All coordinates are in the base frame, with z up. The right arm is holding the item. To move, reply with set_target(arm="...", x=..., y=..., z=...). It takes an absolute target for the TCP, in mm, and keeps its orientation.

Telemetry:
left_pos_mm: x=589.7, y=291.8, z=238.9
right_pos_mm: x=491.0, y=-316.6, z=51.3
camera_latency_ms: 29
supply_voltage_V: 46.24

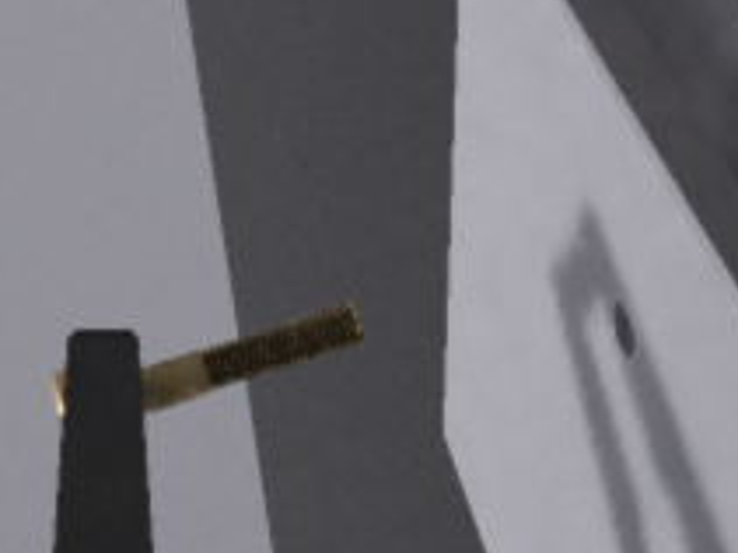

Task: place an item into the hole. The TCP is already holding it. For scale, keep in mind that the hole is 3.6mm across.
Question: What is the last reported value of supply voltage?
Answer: 46.24 V
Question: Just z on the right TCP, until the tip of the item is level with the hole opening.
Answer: set_target(arm="right", x=491.0, y=-316.6, z=33.6)
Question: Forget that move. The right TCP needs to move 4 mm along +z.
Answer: set_target(arm="right", x=491.0, y=-316.6, z=55.3)
